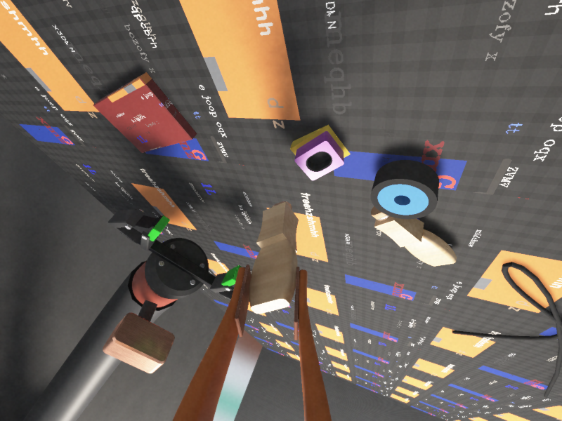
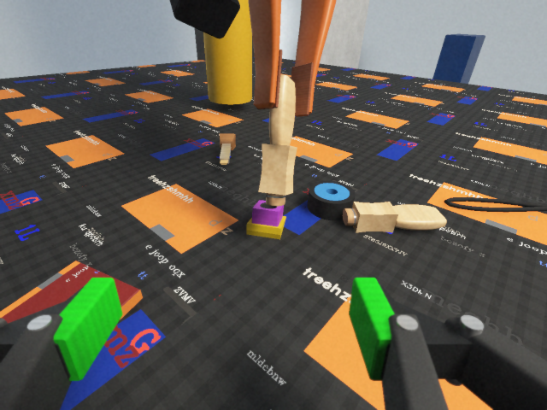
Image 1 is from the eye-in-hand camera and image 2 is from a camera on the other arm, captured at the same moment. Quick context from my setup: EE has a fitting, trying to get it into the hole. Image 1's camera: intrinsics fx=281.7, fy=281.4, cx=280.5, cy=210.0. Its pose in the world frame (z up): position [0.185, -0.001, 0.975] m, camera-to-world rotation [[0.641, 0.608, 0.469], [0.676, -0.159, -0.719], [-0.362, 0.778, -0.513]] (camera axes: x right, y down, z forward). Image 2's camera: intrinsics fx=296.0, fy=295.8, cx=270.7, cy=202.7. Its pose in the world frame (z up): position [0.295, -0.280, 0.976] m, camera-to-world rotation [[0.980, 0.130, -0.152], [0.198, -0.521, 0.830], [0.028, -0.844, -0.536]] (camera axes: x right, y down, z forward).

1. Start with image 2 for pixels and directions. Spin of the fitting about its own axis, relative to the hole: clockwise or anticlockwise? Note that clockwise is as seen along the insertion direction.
clockwise

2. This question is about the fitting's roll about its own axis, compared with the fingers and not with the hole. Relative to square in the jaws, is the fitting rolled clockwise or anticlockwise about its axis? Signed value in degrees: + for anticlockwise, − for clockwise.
28.6

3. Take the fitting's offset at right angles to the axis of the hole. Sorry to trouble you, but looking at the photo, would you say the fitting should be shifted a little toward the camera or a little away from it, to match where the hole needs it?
away

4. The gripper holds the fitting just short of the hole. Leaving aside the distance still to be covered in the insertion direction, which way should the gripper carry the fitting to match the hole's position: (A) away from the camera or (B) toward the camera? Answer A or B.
A

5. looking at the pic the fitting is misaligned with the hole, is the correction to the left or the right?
to the left

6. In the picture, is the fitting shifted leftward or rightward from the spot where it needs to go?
It's shifted rightward.

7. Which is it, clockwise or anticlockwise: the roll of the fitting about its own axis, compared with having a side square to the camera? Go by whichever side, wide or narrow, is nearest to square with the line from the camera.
clockwise

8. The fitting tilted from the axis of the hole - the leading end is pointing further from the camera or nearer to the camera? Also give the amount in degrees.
nearer, 6.8°

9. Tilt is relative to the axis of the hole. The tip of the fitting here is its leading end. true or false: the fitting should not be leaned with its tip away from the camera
false

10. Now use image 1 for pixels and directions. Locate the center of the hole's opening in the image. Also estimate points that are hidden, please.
(318, 161)

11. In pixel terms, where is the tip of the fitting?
(281, 208)

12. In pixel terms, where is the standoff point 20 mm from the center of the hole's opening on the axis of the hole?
(317, 183)

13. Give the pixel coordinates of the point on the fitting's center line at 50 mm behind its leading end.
(274, 269)

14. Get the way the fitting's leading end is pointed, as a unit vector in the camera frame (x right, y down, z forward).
[0.08, -0.63, 0.77]

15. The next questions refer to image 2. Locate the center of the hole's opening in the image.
(268, 205)

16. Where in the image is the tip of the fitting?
(275, 204)

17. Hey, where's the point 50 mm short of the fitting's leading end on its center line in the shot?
(282, 118)

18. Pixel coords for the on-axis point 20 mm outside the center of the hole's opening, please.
(271, 178)

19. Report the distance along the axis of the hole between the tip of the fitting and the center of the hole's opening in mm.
12 mm

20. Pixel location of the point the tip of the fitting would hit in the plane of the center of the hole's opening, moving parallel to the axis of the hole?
(273, 222)

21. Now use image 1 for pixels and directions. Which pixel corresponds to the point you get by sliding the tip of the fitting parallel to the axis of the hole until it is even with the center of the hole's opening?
(284, 196)

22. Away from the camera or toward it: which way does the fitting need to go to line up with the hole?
toward

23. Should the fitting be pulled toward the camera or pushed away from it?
pulled
